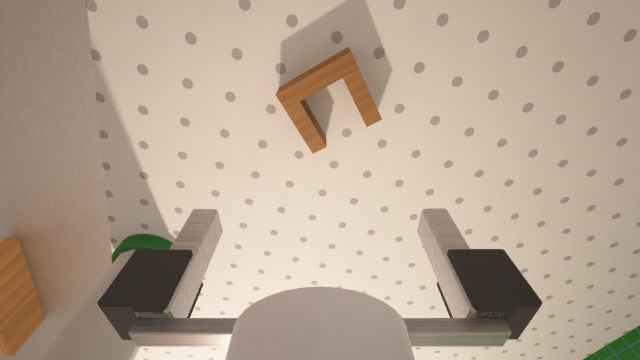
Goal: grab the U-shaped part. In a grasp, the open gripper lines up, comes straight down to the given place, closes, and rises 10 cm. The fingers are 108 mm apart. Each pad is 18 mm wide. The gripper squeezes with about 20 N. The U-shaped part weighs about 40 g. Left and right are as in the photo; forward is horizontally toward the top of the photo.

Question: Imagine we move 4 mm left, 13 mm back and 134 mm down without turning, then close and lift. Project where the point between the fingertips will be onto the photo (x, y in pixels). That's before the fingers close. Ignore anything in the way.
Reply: (315, 139)

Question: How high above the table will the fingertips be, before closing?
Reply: 20 mm

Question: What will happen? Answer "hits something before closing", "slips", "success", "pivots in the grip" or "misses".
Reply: success
